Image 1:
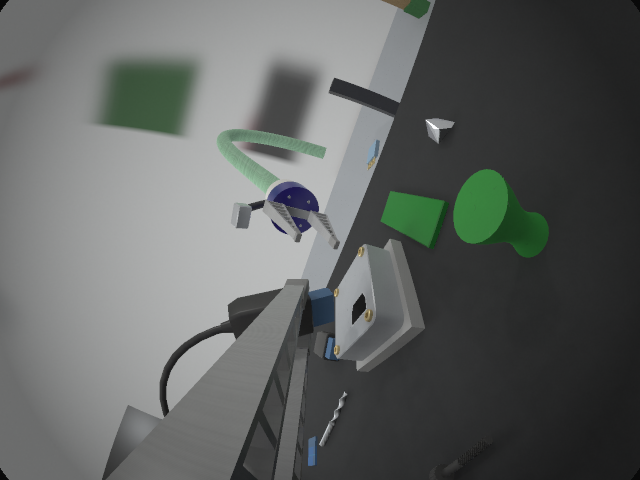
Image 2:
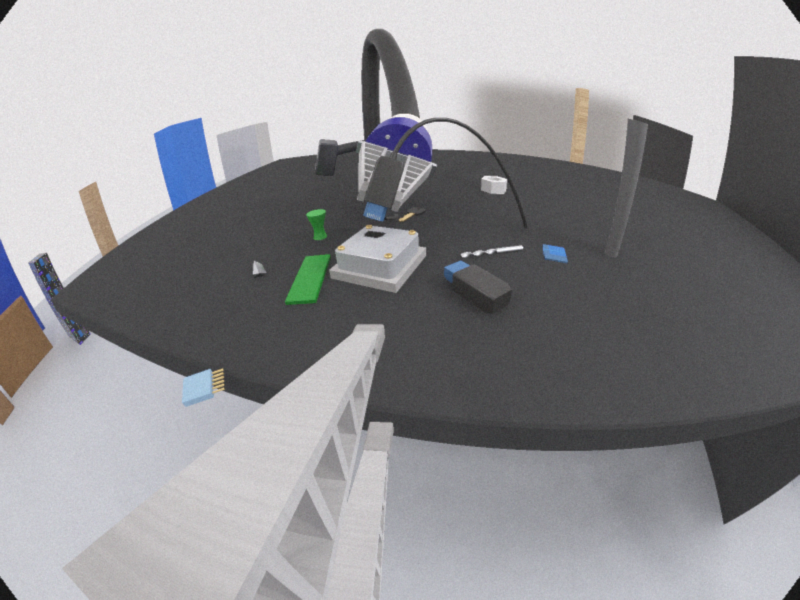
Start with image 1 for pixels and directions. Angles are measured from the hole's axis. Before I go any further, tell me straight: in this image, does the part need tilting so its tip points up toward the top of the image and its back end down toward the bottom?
No

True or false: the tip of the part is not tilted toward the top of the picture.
False

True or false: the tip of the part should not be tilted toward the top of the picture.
True

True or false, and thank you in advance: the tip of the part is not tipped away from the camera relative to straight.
False

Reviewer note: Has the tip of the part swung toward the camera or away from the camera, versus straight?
The tip has swung 4.5° away from the camera.

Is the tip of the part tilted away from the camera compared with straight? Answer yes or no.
yes

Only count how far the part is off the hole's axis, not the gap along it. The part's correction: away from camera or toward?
Toward the camera.

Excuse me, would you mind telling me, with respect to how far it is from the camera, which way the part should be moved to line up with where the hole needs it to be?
Nearer the camera

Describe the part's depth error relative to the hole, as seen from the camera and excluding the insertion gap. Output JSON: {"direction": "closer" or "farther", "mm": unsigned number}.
{"direction": "farther", "mm": 2.4}
